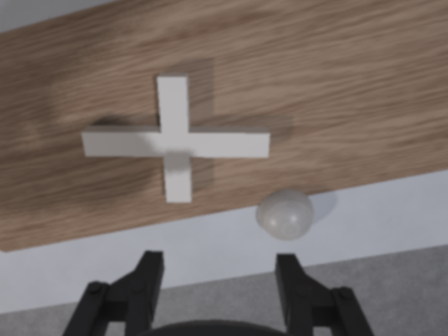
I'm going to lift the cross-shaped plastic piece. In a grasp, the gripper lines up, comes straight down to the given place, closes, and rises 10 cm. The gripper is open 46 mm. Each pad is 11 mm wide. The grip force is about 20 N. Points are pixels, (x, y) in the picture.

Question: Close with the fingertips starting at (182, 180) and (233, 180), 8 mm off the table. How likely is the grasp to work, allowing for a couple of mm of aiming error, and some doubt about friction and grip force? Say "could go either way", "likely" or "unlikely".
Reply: unlikely
